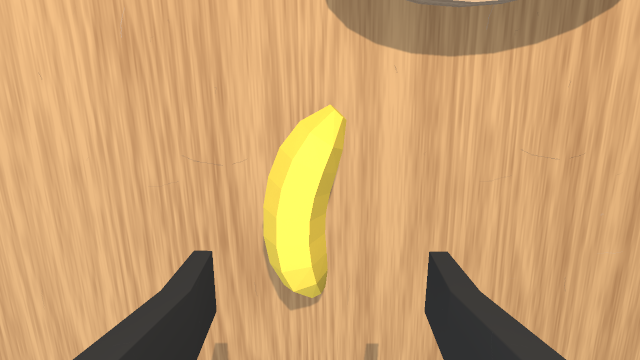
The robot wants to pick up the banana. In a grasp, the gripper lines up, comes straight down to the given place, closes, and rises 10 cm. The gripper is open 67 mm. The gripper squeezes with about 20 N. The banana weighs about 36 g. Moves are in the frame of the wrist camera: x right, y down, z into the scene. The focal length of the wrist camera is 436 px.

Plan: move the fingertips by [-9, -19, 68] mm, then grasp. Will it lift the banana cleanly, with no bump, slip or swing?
Yes

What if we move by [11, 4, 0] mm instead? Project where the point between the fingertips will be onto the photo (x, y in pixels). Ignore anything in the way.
[355, 295]

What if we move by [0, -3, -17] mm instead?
[320, 285]

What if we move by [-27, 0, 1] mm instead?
[236, 281]

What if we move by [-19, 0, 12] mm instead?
[265, 273]
